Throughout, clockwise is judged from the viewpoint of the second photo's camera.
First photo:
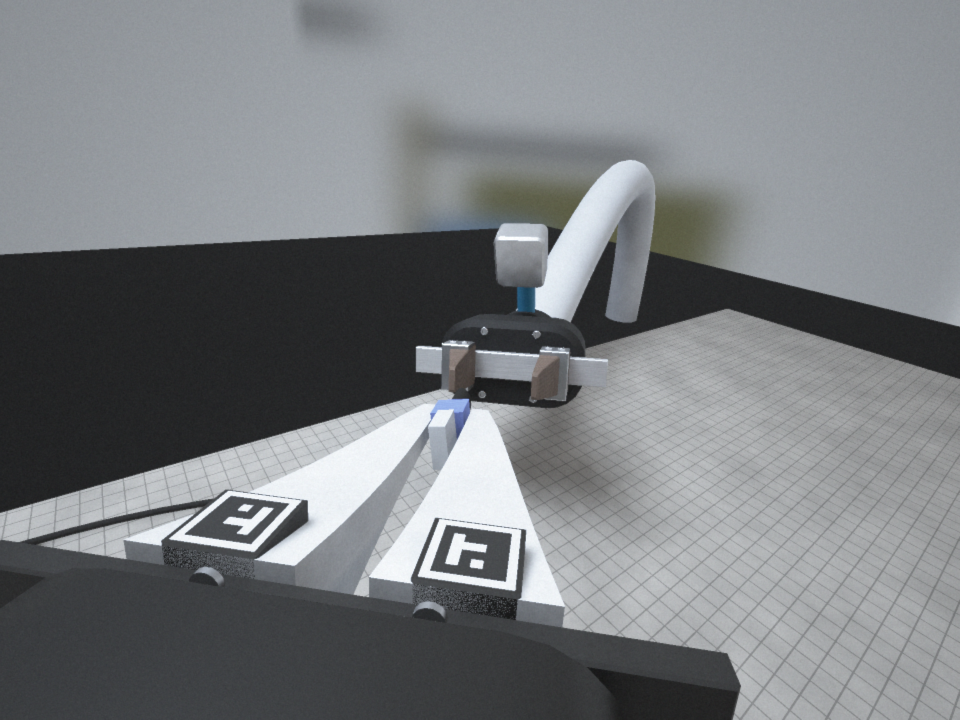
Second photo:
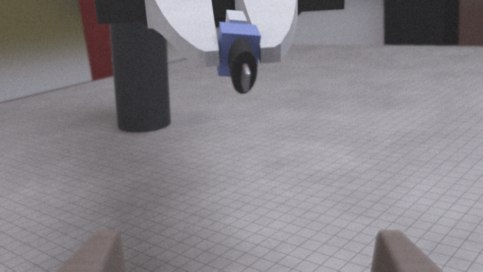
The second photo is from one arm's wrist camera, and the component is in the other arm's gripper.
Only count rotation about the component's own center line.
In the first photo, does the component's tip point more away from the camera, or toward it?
away
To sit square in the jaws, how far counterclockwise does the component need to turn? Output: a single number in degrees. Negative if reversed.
8.1
